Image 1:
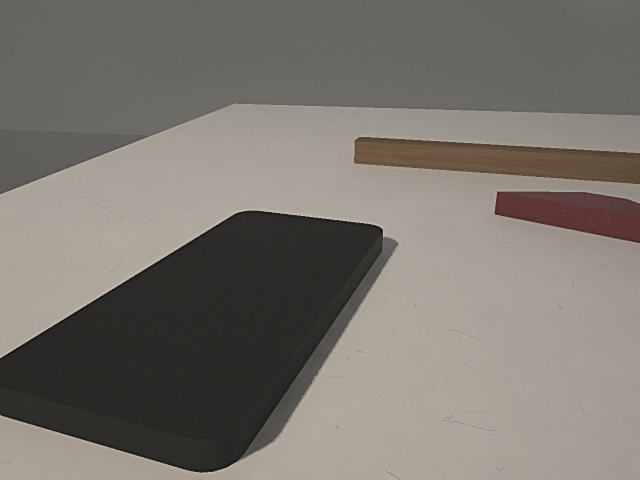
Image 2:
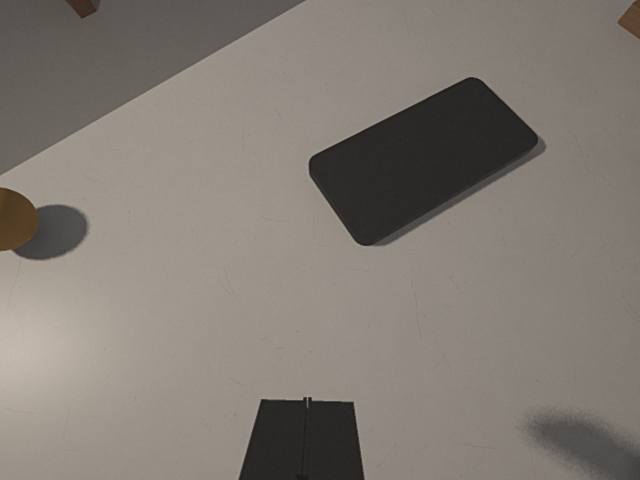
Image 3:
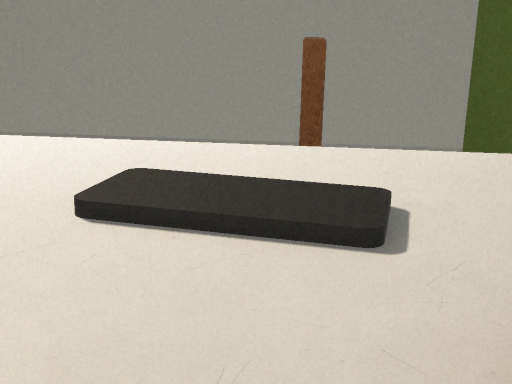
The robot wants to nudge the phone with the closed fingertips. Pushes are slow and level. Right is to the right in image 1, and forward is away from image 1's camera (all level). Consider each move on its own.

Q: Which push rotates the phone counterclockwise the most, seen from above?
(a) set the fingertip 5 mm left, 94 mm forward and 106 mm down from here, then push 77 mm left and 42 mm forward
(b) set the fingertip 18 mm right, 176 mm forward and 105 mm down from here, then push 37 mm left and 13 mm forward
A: (b)

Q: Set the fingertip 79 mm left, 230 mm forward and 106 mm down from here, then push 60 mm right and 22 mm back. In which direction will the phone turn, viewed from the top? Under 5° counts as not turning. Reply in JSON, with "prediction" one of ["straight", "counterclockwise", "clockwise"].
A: {"prediction": "clockwise"}

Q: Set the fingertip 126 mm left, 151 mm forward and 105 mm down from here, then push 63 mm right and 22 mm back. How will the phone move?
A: It slides, and turns counterclockwise by about 25° (seen from above).

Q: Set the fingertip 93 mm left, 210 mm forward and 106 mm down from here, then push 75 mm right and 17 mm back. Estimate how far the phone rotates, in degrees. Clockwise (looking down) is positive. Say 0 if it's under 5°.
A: 39

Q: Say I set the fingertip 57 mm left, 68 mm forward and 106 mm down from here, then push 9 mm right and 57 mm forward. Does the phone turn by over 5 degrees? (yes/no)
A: no

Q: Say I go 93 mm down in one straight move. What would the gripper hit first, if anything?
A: Nothing
